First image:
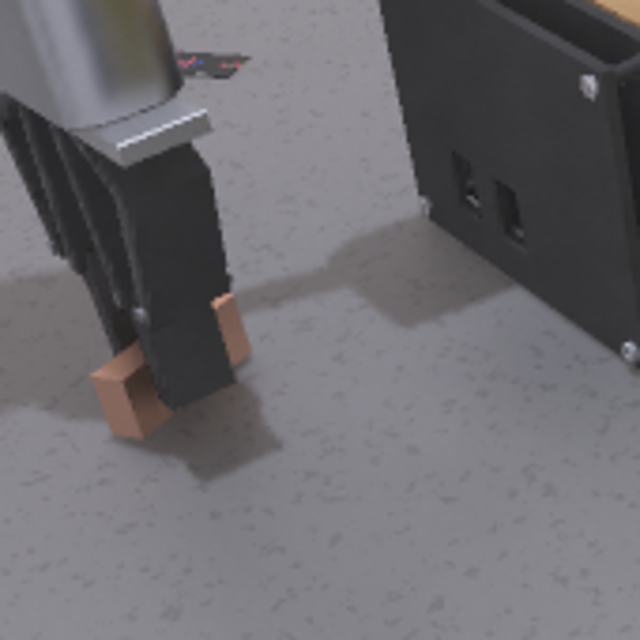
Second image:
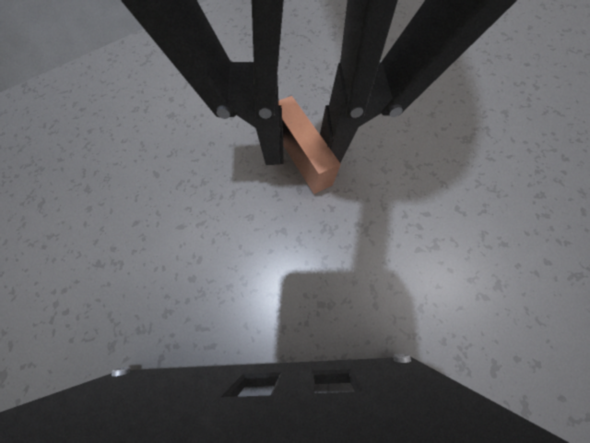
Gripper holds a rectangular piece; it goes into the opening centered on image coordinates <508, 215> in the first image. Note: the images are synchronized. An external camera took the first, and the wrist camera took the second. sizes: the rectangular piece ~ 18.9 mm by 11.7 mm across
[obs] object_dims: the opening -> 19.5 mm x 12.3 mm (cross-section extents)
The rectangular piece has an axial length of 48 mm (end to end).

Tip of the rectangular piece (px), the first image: [227, 320]
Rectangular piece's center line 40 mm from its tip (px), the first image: [135, 393]
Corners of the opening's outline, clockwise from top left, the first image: [491, 178], [514, 193], [524, 251], [502, 235]
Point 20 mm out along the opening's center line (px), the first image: [449, 241]
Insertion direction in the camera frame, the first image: [0.79, -0.41, 0.45]
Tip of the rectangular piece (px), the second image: [326, 180]
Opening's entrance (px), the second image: [255, 382]
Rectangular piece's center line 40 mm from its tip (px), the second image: [288, 123]
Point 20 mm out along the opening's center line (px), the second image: [255, 314]
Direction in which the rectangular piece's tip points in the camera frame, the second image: [0.47, 0.83, -0.30]
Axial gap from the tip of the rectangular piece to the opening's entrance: 78.9 mm
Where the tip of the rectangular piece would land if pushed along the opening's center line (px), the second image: [348, 366]
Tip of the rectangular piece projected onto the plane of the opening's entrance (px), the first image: [460, 217]
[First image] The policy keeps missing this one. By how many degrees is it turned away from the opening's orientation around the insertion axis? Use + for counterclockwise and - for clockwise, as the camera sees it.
7°
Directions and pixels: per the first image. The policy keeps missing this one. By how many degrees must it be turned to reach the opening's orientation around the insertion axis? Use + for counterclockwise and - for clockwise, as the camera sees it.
-7°
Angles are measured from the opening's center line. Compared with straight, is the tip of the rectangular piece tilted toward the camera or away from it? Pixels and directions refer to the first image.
The tip is tilted 22° away from the camera.
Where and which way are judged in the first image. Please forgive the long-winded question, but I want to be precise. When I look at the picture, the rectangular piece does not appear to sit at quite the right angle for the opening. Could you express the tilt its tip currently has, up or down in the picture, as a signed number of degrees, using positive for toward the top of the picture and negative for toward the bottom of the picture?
+11°
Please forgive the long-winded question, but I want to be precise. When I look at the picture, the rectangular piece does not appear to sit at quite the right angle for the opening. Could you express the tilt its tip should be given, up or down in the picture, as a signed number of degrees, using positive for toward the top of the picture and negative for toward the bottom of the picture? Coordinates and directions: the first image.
-11°
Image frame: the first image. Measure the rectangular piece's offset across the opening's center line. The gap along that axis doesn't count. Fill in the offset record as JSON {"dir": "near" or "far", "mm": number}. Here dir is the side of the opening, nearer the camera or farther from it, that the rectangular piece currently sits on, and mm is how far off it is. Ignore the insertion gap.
{"dir": "far", "mm": 34.3}
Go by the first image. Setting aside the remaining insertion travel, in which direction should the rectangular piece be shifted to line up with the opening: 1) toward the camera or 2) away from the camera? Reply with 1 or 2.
1
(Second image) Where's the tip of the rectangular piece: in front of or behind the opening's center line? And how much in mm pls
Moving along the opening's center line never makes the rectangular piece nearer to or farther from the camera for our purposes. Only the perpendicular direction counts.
Behind, 12.8 mm
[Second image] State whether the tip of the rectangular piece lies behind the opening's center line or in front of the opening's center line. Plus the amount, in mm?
Behind, 12.8 mm
